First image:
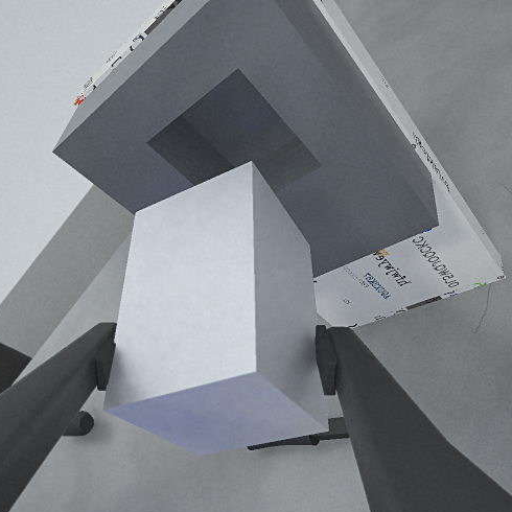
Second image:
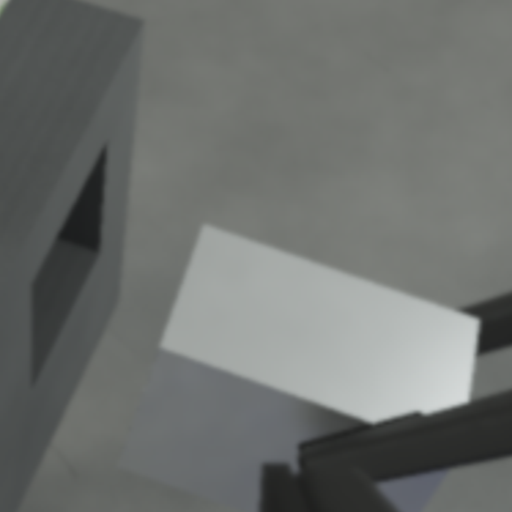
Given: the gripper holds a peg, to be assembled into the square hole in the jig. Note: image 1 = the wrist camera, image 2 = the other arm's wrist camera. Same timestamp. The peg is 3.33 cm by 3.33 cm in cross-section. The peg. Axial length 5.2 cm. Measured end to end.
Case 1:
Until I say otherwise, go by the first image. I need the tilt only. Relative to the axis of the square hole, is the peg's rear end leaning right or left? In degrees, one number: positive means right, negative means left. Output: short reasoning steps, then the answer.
Leading end at (226, 229)
50 mm back along its center line: (222, 410)
If it were straight, that would be at (191, 405)
The difference has a component of 32.0 px right
At about 4.89 px/mm, that's 32.0 / 4.89 = 6.5 mm
Its rear end leans asin(6.5 / 50) = 7° that way, so its leading end points left
Answer: 7
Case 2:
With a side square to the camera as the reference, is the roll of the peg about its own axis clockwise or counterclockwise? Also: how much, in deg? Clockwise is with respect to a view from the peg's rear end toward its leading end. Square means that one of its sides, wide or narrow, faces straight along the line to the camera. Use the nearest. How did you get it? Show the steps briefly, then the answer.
Across its leading end, its midline runs from (174, 249) to (283, 207)
Square to the camera, that would run from (162, 227) to (289, 231)
So it's rolled about 32° counterclockwise
Answer: Counterclockwise, 32 degrees
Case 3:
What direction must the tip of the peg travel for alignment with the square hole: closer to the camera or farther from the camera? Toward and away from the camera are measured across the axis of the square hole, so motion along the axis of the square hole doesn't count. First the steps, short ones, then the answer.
The first image: leading end at (226, 229), square hole at (234, 154)
The second image: leading end at (160, 345), square hole at (68, 267)
Let g be the gap along the axis, d the offset away from the first image's camera, and s the offset to the right in the first image
s ≈ 2.2 mm
In the first image it looks 19.0 mm out along the axis: 0.61 g + 0.79 d - 0.01 s = 19.0
In the second image it looks 20.6 mm out along the axis: 0.98 g + 0.02 d + 0.21 s = 20.6
Solving: g = 20.4 mm, d = 8.3 mm
Answer: Closer
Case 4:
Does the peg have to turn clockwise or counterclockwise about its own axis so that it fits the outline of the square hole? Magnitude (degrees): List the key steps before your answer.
Across its leading end, its midline runs from (174, 249) to (283, 207)
Matched to the square hole, that would run from (183, 256) to (275, 198)
So it's rolled about 13° clockwise
Answer: Counterclockwise, 13 degrees
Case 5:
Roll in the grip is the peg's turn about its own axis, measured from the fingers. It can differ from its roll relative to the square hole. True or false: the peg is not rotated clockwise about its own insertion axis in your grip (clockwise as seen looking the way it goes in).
True
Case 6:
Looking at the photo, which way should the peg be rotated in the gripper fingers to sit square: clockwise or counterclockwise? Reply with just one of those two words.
clockwise
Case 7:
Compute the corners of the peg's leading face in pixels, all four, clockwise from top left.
(135, 212), (251, 160), (309, 245), (207, 281)
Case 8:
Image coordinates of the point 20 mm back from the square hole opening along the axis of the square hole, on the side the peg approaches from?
(223, 204)
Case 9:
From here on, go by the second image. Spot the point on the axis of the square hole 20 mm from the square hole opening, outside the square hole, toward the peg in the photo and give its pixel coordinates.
(170, 303)
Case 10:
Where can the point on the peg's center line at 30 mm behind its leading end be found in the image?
(315, 400)
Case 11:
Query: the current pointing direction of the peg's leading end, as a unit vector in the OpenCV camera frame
[-0.94, -0.34, 0.06]
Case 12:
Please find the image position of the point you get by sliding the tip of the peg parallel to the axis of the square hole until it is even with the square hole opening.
(57, 309)
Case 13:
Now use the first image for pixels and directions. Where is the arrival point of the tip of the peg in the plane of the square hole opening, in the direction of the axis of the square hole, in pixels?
(236, 178)
